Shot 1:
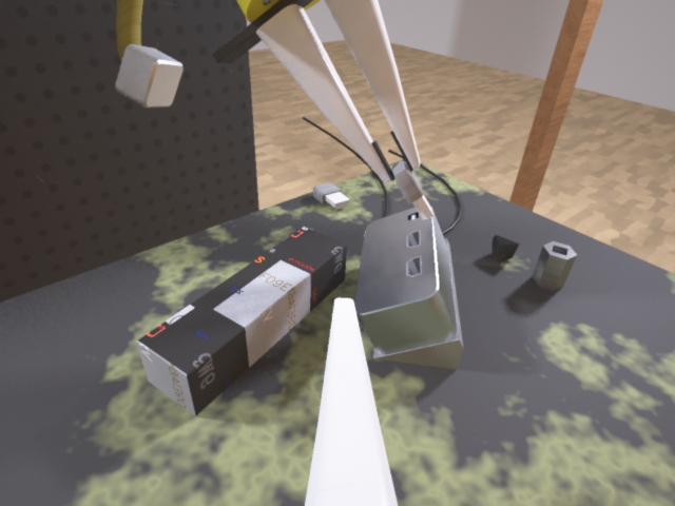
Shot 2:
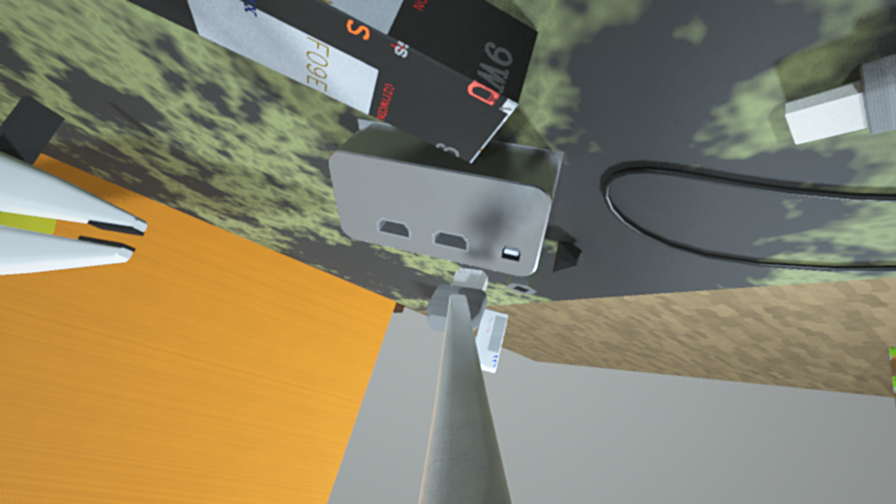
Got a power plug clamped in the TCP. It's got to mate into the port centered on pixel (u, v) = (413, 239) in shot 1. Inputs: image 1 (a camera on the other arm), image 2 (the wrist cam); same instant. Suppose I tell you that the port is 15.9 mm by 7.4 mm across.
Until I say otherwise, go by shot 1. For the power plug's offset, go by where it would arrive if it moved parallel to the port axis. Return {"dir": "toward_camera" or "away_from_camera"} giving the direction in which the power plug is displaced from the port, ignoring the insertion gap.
{"dir": "away_from_camera"}
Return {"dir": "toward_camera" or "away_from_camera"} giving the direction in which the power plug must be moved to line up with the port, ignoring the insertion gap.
{"dir": "toward_camera"}
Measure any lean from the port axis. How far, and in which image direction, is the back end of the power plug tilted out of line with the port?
8.6° to the left
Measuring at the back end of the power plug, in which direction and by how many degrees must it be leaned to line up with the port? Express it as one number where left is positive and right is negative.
-8.6°
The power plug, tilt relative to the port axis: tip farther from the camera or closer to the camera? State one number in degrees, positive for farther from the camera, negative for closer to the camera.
-1.1
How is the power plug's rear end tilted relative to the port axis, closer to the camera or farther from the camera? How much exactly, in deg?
Farther, 1.1°
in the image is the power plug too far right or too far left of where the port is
too far right
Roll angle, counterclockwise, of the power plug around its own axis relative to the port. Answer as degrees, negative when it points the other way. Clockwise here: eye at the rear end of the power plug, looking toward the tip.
7.5
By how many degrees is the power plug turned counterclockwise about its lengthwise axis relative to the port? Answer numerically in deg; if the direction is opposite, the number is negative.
7.5
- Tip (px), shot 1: [426, 213]
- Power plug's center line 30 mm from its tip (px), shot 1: [404, 176]
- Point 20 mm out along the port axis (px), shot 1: [402, 213]
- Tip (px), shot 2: [471, 275]
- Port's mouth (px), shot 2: [450, 240]
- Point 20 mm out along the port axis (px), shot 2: [437, 267]
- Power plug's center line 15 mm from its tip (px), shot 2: [463, 293]
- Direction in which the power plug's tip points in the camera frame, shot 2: [0.28, -0.50, 0.82]
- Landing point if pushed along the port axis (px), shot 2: [475, 265]
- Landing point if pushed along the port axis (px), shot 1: [430, 223]
